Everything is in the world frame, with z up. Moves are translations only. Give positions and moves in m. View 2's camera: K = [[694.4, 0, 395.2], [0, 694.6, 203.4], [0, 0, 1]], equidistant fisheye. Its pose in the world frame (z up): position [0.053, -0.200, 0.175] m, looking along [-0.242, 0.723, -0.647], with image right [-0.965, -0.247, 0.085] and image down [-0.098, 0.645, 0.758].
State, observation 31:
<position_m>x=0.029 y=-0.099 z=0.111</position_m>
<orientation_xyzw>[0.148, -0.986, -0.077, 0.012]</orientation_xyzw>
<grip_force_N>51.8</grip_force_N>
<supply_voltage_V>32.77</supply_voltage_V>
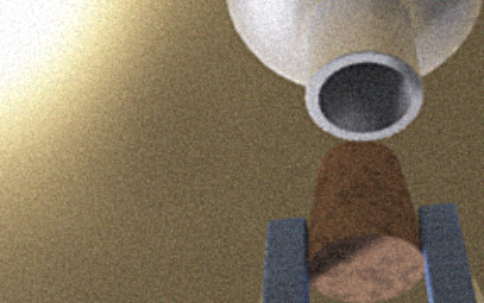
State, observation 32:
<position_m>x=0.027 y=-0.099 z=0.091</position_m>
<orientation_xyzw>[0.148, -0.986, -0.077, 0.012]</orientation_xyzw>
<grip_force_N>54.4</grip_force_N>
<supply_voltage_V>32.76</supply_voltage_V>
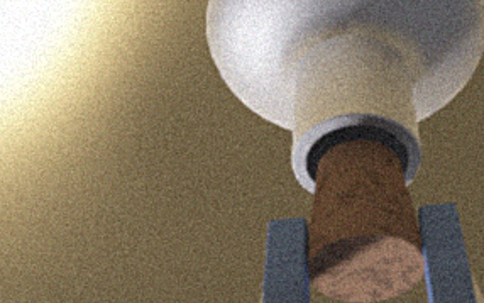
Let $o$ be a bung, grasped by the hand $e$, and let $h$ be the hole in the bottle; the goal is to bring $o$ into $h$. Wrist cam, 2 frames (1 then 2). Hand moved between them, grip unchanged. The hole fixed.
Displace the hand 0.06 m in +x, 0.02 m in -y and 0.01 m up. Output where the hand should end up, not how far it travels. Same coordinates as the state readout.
x=0.087 y=-0.119 z=0.101
